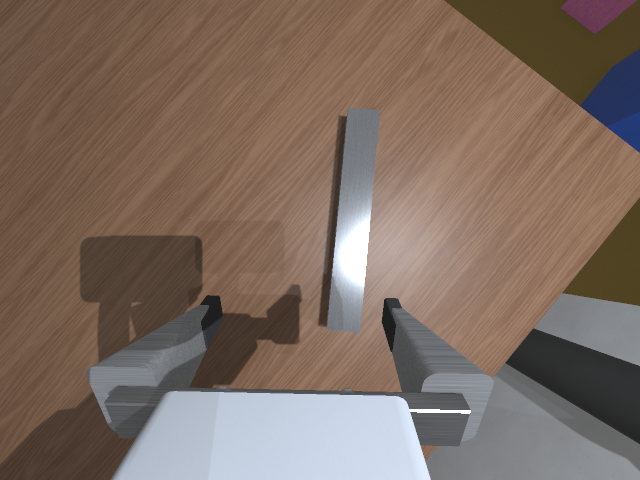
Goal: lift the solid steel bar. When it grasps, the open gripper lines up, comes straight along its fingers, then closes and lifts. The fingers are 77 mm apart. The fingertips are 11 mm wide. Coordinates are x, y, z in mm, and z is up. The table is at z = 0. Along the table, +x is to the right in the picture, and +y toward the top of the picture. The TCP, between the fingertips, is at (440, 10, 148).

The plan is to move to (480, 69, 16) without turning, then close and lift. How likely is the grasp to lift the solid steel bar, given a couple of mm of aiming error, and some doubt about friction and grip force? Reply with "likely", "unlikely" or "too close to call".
likely

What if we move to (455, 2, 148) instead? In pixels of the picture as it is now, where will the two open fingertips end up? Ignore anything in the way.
(254, 323) and (415, 326)

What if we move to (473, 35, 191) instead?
(276, 254) and (517, 257)

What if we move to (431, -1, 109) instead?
(232, 311) and (354, 313)

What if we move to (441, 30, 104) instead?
(251, 262) and (369, 264)
